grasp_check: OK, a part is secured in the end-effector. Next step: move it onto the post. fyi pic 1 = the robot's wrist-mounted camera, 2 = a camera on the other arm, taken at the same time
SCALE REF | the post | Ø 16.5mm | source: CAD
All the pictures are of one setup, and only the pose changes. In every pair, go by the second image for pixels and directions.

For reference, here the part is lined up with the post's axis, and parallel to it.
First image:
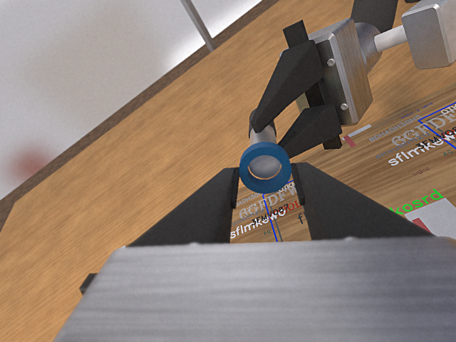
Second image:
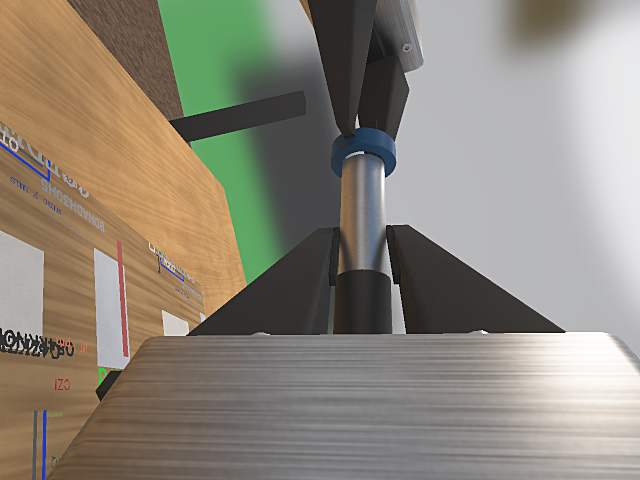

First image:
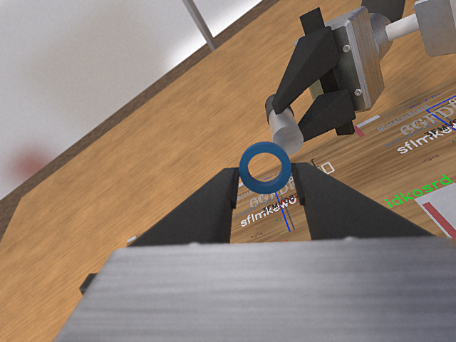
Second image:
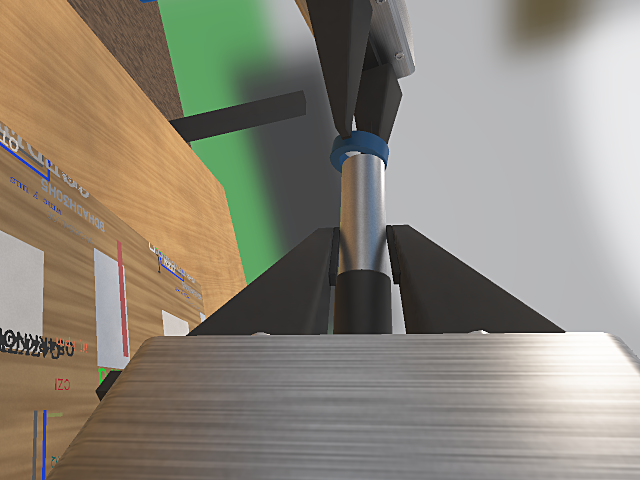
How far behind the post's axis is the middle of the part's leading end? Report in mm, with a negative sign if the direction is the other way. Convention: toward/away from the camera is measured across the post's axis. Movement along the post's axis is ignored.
+15.1
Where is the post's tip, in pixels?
(363, 167)
